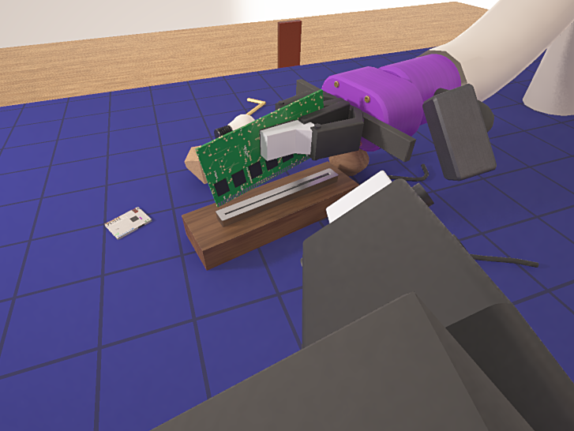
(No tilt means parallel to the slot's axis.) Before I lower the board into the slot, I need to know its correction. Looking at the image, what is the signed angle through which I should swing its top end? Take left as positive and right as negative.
-8°
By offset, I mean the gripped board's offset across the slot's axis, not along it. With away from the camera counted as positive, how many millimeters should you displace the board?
3 mm
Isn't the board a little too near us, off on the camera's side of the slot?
Yes
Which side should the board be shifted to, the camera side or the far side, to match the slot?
The far side, 3 mm.
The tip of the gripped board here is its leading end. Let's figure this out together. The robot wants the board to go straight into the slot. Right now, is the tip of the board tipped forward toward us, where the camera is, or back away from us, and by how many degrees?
Back away from us, 5 degrees.
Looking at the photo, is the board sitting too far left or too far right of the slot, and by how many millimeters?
Too far left, 5 mm
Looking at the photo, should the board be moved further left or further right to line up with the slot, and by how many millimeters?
Further right, 5 mm
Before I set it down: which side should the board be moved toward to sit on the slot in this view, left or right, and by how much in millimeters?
Right, 5 millimeters
